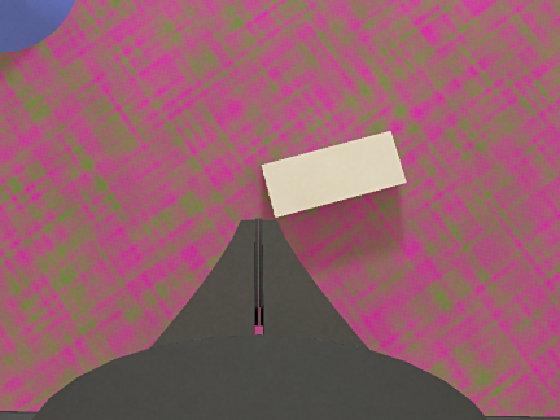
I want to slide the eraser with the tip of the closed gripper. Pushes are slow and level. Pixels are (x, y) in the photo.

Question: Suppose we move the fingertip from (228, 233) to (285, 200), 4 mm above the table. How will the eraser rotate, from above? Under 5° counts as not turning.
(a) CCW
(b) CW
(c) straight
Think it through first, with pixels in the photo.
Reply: In the photo, it goes mostly right.
The center of mass is at (331, 174).
The push's line passes through the center of mass.
Pushing right, through the center of mass, slides it with almost no turn.
Answer: c
